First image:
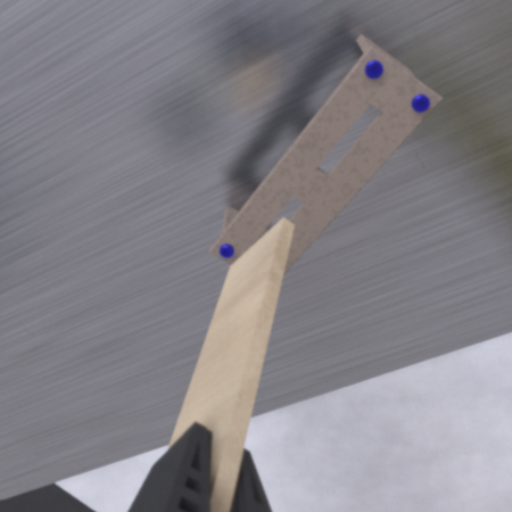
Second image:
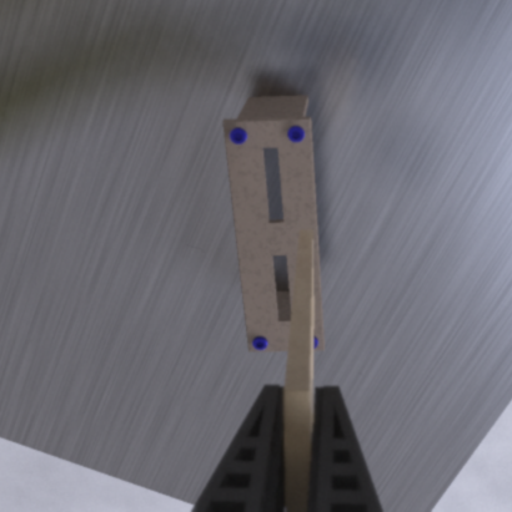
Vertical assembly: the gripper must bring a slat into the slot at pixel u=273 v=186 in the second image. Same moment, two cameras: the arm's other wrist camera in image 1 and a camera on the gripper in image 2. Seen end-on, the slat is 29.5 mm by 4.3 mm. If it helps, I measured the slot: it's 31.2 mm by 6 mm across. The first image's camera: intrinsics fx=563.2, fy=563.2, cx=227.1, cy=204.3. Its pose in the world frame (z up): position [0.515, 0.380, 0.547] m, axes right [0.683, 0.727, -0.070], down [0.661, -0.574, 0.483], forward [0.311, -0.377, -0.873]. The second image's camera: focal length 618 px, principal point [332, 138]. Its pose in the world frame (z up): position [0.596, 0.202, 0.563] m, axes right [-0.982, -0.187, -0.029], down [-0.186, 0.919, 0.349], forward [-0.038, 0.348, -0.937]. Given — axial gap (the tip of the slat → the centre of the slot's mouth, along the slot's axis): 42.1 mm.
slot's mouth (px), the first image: [276, 227]
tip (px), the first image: [261, 246]
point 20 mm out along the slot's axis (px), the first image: [276, 255]
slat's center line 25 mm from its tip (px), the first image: [244, 301]
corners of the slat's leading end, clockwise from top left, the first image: [230, 265], [283, 216], [294, 224], [240, 272]
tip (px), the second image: [306, 274]
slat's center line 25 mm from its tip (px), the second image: [305, 306]
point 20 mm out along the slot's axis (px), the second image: [266, 210]
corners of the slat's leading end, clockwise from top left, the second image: [299, 229], [313, 229], [313, 318], [300, 318]
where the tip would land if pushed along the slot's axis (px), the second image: [314, 213]
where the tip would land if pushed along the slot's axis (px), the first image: [263, 186]

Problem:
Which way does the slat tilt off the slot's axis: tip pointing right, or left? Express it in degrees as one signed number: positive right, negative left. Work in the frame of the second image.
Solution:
-1

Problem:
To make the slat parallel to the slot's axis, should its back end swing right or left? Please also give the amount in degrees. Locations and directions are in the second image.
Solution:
1 degree left

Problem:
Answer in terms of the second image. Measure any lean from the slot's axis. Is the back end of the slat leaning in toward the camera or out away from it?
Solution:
toward

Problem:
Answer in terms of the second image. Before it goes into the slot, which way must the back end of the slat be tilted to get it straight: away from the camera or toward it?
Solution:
The back end must be tilted 12° away from the camera.

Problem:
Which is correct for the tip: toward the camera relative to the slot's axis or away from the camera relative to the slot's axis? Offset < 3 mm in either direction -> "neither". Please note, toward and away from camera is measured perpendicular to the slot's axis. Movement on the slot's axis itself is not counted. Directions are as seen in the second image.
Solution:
away

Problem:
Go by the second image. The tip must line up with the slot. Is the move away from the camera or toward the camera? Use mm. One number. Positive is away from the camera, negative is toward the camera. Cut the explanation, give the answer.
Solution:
-8.0

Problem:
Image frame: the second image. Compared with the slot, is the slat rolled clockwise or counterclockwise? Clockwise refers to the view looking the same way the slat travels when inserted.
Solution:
clockwise

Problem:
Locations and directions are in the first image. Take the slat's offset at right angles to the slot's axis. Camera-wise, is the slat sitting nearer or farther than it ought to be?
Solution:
nearer

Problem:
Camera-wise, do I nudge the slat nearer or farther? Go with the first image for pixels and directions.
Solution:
farther
